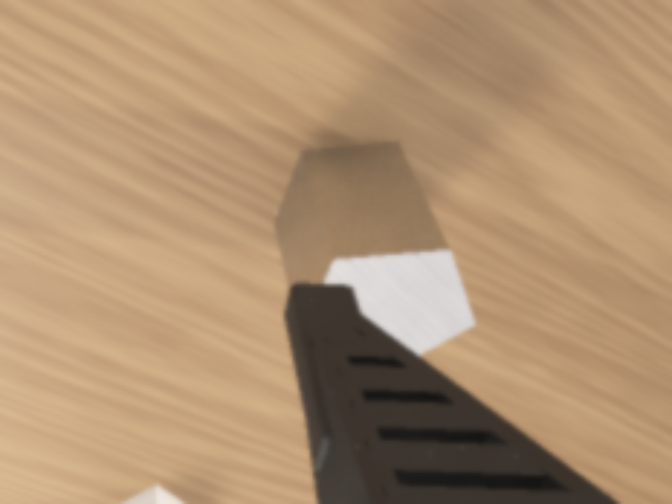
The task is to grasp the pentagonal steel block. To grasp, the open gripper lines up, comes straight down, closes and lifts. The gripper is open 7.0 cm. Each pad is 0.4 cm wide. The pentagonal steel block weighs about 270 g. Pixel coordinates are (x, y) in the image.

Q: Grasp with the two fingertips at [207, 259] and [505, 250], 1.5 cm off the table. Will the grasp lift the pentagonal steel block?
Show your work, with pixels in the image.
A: Way in: clear.
The fingers overlap it by 2.4 cm from their tips.
Width at the pads: 3.6 cm
Once gripped, the pads press on it head-on.
Weight: about 270 g
Center of mass: [366, 250], 0.6 cm horizontally from the middle of where it's gripped
The pads can hold that.
Answer: Yes.
